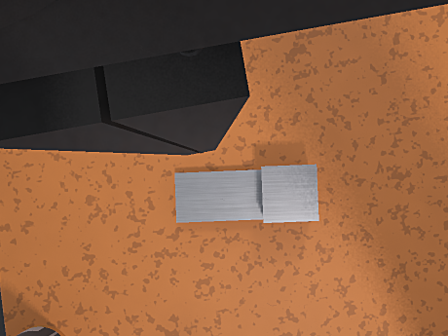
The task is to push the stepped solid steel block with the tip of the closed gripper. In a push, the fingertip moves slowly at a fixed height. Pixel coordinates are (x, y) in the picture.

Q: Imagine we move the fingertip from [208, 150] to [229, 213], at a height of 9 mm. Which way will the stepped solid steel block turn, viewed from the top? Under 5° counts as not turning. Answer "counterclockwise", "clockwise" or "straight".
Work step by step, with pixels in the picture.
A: In the picture, it goes mostly down.
The center of mass is at [266, 194].
The push's line passes left of the center of mass.
Pushing down, left of the center of mass, turns it counterclockwise.
Answer: counterclockwise
